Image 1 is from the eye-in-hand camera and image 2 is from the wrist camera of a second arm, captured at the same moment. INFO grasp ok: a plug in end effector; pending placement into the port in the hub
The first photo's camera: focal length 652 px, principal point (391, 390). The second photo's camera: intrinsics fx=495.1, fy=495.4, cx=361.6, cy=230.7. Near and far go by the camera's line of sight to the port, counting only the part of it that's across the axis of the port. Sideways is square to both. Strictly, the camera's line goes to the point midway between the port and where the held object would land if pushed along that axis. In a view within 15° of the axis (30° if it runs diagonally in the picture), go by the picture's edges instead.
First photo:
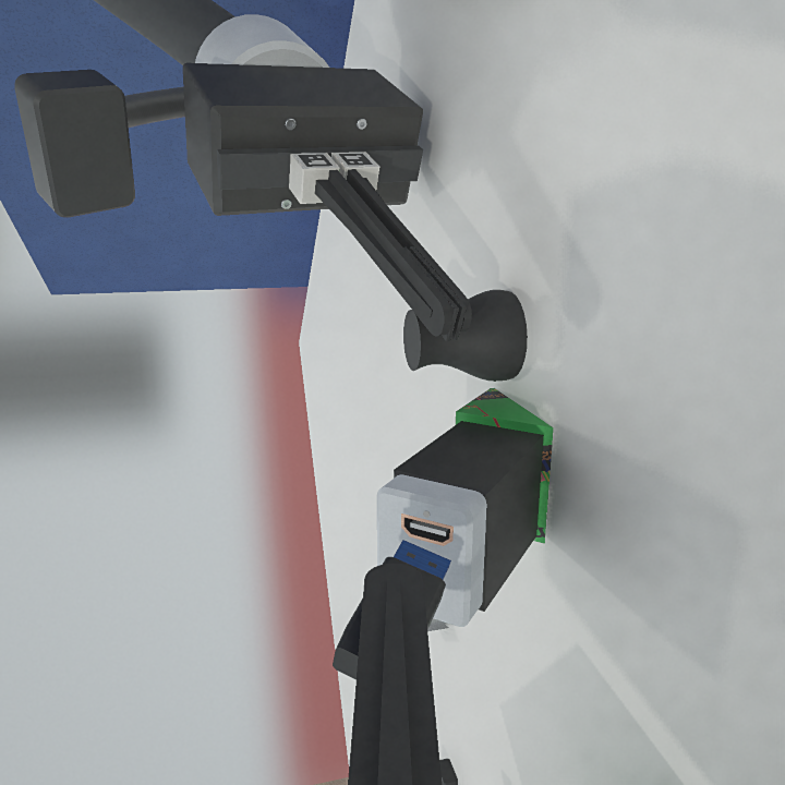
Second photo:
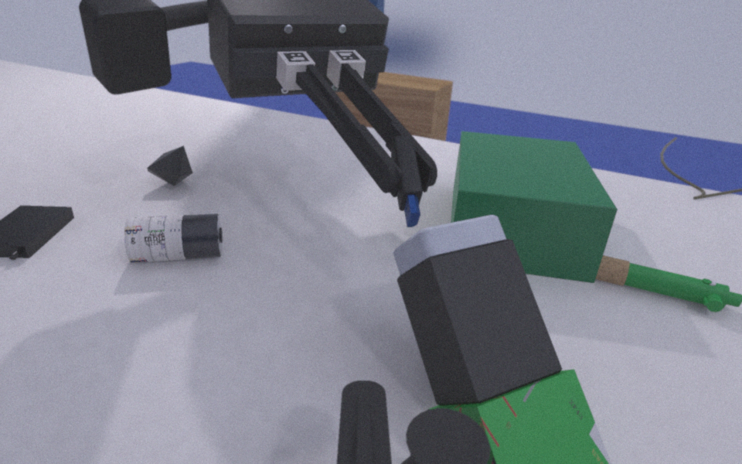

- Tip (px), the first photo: (425, 555)
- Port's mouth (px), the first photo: (426, 530)
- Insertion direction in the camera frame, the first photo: [0.49, -0.25, 0.84]
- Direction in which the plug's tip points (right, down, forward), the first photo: [0.38, -0.46, 0.80]
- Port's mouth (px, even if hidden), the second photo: (422, 238)
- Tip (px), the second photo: (414, 220)
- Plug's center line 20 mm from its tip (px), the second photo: (407, 180)
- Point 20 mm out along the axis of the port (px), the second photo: (407, 194)
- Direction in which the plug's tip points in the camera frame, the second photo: [0.12, 0.90, -0.42]
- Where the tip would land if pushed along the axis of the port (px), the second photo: (420, 240)
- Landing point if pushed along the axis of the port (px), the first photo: (440, 539)

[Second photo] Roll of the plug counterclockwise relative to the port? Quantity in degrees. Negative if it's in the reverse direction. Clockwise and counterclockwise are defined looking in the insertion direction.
-16

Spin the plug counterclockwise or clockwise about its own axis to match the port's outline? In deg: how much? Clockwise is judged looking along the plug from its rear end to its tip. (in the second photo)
16 degrees counterclockwise

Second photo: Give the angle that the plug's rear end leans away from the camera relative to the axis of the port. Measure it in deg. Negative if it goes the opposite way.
12

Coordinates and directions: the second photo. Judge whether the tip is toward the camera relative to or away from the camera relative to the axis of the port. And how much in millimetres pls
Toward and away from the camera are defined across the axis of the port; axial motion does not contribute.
5 mm away

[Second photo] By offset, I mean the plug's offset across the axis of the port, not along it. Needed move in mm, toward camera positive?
5 mm

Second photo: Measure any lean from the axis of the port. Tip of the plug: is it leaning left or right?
Left.

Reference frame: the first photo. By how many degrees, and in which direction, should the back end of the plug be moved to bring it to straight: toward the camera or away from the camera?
7°, toward the camera

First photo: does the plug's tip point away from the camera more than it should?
no

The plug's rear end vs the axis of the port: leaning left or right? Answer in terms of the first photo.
Right

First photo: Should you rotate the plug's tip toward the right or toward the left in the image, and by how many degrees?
Toward the right, 12°
